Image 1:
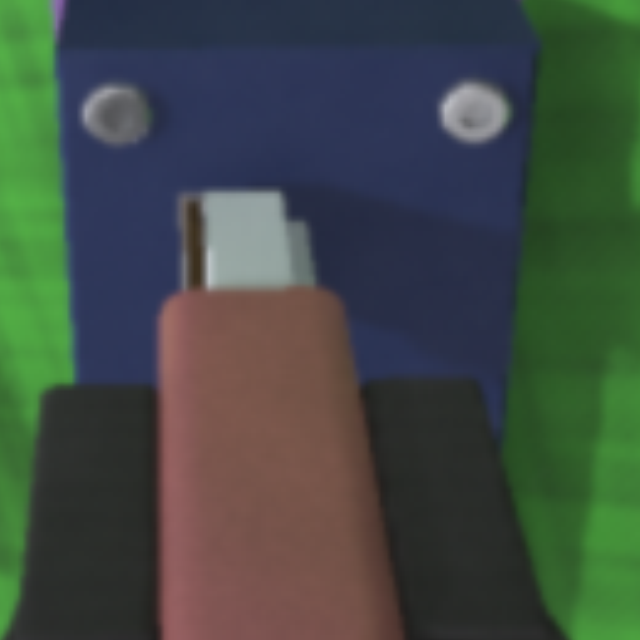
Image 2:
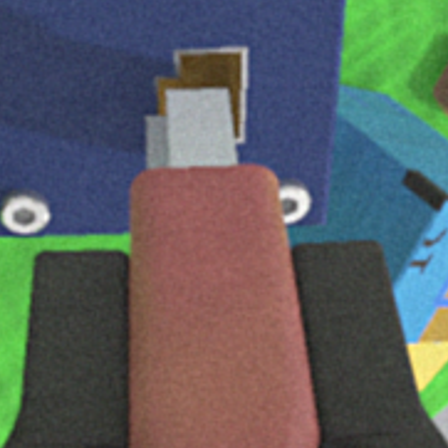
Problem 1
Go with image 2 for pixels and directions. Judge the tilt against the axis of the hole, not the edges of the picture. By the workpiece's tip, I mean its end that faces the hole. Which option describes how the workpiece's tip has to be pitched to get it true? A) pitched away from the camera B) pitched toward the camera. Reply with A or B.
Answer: B
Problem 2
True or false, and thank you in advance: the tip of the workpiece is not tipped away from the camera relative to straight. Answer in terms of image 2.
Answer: False
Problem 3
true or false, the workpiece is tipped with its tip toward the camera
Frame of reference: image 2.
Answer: false
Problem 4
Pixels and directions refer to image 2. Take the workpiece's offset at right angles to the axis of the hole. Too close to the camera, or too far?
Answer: Too far.
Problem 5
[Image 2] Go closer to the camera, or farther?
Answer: Closer.
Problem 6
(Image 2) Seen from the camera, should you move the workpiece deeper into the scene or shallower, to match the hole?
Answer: Shallower
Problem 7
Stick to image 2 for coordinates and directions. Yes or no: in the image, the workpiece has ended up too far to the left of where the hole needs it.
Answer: Yes
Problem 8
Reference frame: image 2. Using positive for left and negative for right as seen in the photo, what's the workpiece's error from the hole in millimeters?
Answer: +2.0 mm
